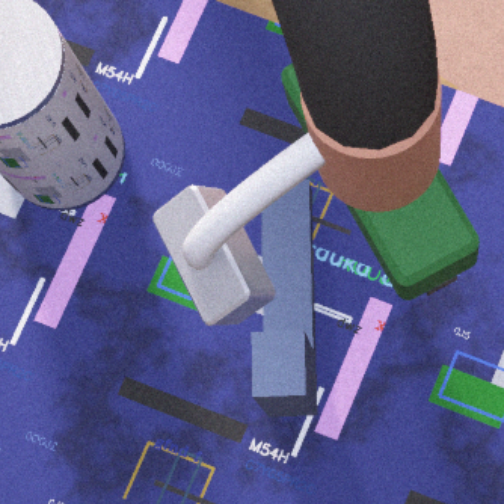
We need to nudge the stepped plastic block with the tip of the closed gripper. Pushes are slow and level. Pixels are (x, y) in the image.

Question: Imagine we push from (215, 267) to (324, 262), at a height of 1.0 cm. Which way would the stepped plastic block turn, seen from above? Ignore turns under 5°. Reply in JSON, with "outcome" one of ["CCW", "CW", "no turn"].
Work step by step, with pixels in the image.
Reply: In the image, it goes mostly right.
The center of mass is at (287, 326). Projected to the push's height, it's at (289, 331).
The push's line passes above the center of mass.
Pushing right, above the center of mass, turns it clockwise.
Answer: {"outcome": "CW"}
